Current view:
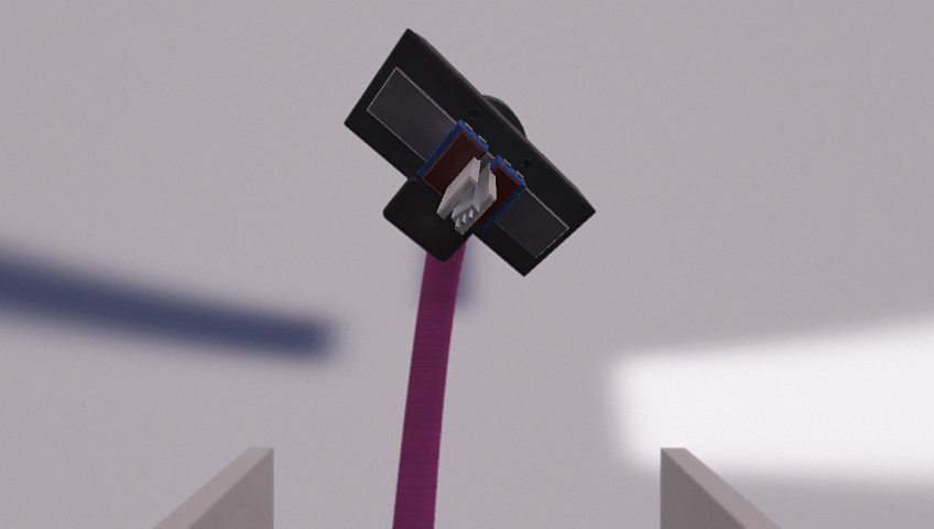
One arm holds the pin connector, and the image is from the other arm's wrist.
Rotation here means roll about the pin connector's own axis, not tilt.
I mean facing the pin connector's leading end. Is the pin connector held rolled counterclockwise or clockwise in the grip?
Clockwise
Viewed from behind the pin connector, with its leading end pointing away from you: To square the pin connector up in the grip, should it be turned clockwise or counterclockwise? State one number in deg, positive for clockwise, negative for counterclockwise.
13
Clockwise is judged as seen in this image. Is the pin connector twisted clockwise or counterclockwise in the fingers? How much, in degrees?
Clockwise, 13°
